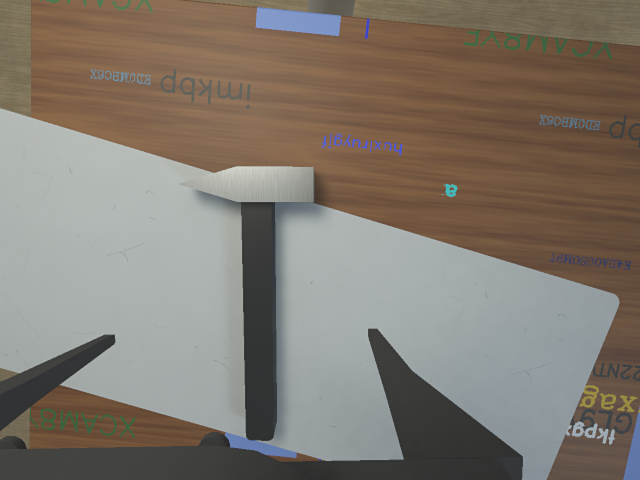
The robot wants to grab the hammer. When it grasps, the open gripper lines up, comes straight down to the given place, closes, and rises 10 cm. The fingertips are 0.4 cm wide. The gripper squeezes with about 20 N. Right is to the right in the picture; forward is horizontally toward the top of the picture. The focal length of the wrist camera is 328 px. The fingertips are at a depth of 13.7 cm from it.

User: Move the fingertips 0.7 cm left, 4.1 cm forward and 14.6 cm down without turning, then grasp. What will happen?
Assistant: It's held firmly, and lifts cleanly.
